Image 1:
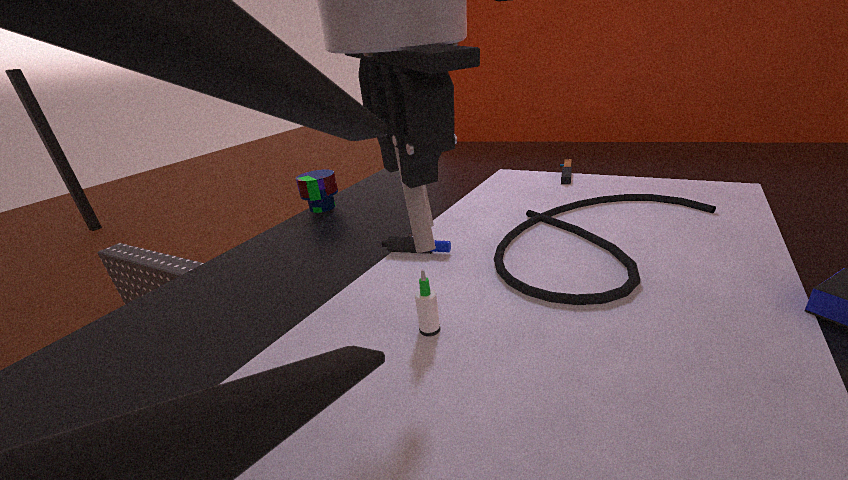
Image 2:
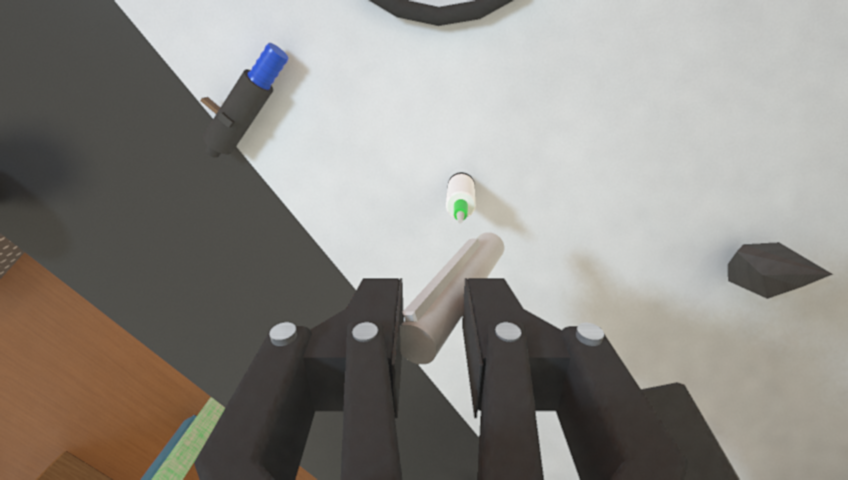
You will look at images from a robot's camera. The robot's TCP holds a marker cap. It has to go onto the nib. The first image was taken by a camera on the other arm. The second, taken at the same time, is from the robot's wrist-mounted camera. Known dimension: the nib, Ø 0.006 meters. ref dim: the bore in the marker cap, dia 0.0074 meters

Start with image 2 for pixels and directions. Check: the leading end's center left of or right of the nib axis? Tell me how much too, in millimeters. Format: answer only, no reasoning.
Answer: Right, 10 mm

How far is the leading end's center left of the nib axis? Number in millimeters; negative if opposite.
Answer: -10

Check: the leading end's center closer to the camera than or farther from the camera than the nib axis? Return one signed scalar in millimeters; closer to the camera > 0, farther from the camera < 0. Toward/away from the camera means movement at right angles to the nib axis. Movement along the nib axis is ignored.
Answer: -2

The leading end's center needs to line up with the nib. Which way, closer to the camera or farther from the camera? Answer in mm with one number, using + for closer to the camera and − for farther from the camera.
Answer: 2

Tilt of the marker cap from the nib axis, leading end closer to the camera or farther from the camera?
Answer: Farther

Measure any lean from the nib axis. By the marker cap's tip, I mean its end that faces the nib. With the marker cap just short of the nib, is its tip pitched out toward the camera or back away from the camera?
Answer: Back away from the camera

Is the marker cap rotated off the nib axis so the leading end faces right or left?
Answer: Right

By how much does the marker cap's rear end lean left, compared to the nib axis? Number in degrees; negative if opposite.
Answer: 20

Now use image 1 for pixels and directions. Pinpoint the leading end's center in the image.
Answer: (426, 250)

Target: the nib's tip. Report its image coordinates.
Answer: (422, 270)

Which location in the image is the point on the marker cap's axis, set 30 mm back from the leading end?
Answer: (413, 192)

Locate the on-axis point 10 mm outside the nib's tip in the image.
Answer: (420, 254)

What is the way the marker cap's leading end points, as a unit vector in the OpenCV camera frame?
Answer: [0.20, 0.97, 0.10]

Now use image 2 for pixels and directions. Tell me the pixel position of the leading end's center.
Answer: (489, 245)

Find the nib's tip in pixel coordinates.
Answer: (460, 221)

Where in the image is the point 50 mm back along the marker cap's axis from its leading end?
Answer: (424, 332)

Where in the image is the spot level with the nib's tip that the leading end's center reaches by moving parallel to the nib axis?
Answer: (487, 224)

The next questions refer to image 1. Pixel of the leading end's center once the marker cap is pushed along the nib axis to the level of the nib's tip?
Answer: (429, 278)

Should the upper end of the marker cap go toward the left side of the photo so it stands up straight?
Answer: No

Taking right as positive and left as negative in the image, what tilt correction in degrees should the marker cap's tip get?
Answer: -5°

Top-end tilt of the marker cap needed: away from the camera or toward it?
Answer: The top end needs tilting 20° toward the camera.

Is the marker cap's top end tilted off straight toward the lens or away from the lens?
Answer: Away from the lens, 20 degrees.
